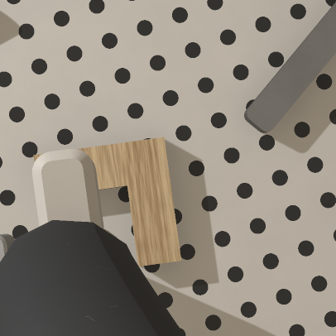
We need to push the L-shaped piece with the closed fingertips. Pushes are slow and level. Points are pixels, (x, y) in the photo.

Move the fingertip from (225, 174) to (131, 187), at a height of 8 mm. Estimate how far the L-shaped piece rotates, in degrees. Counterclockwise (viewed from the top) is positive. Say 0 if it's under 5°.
0

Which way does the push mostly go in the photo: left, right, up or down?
left
